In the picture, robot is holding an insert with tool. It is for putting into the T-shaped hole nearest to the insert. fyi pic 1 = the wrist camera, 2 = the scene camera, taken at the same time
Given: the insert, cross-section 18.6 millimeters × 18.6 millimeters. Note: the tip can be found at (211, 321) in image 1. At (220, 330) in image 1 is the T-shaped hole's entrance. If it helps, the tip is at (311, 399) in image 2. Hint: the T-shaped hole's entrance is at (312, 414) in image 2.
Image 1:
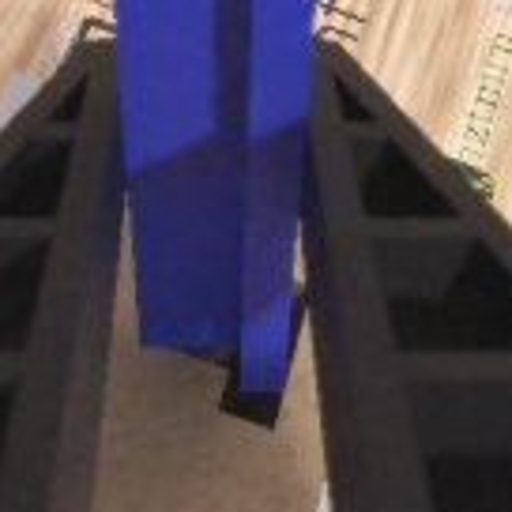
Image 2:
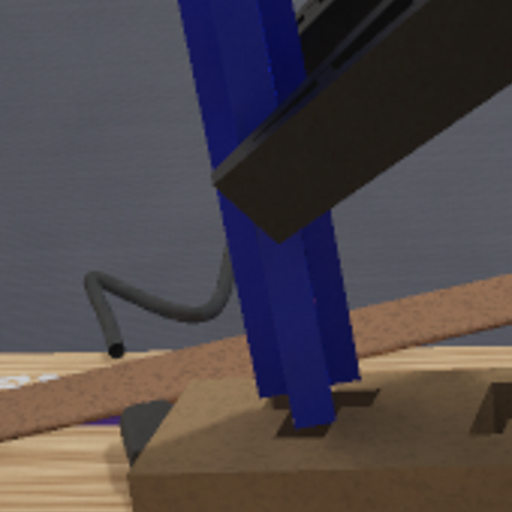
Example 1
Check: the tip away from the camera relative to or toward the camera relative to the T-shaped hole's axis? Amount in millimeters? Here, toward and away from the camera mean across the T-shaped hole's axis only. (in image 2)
toward, 2 mm
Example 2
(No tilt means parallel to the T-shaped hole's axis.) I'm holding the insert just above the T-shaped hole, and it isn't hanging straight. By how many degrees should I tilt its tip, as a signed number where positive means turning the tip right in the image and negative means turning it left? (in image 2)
-2°
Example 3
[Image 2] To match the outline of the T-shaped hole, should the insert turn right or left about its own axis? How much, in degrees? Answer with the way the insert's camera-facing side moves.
left, 17°
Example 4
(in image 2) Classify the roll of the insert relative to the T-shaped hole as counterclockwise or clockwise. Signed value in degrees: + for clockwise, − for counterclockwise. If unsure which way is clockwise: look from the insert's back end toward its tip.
-17
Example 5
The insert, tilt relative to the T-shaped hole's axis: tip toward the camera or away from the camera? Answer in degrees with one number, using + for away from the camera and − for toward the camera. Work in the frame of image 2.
7
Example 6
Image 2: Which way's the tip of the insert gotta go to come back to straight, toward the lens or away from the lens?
Toward
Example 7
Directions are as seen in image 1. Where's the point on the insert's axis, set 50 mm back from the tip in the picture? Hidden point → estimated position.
(211, 115)
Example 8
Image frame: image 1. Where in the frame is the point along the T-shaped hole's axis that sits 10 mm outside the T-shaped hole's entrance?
(230, 299)
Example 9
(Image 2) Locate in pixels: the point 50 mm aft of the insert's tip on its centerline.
(263, 147)
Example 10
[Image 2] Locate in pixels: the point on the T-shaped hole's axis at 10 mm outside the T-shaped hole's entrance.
(304, 363)
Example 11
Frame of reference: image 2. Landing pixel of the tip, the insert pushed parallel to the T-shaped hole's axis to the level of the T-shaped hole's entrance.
(314, 417)
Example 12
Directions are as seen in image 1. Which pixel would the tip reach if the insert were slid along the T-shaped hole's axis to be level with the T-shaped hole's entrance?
(207, 331)
